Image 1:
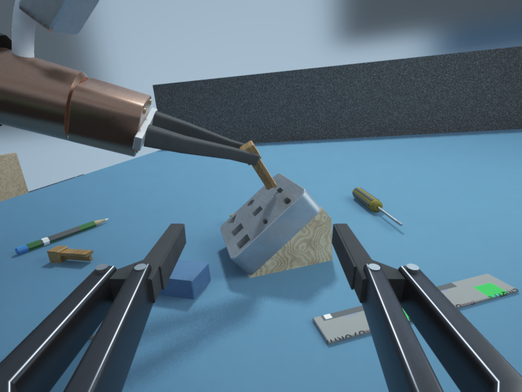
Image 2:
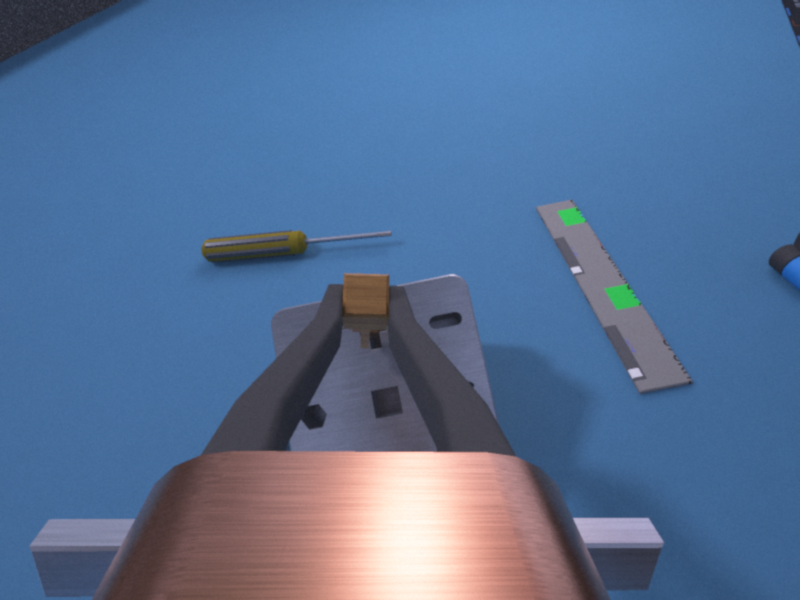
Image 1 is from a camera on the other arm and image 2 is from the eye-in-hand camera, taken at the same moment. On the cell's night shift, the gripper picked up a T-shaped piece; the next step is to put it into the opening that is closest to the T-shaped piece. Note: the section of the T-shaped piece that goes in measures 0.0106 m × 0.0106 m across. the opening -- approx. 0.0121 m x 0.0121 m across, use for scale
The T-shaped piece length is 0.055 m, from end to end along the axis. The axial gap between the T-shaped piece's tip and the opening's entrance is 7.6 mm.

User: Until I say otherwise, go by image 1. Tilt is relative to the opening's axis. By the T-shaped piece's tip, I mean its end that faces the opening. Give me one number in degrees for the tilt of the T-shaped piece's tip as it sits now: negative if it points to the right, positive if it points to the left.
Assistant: +8°
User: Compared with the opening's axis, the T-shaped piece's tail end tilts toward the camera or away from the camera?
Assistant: Toward
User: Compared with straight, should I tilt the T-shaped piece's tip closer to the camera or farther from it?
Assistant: Closer to the camera.
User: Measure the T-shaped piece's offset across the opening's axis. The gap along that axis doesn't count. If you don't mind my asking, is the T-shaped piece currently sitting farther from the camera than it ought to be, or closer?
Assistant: farther
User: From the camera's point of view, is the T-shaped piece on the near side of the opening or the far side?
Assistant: The far side.
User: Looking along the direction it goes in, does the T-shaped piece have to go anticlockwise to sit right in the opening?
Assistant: Yes
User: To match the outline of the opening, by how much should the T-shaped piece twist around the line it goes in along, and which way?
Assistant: Anticlockwise, 12°.
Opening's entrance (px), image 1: (277, 192)
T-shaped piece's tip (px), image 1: (271, 187)
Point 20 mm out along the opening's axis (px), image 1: (265, 179)
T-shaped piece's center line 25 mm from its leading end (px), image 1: (260, 169)
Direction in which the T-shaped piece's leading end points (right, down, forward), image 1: [0.48, 0.72, 0.49]
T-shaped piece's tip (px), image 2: (365, 335)
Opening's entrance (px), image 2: (374, 335)
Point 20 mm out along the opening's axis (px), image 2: (369, 330)
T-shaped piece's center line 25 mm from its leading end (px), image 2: (365, 319)
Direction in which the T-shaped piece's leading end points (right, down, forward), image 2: [-0.07, 0.31, 0.95]
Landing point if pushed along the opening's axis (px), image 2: (367, 337)
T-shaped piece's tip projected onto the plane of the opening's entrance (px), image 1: (276, 192)
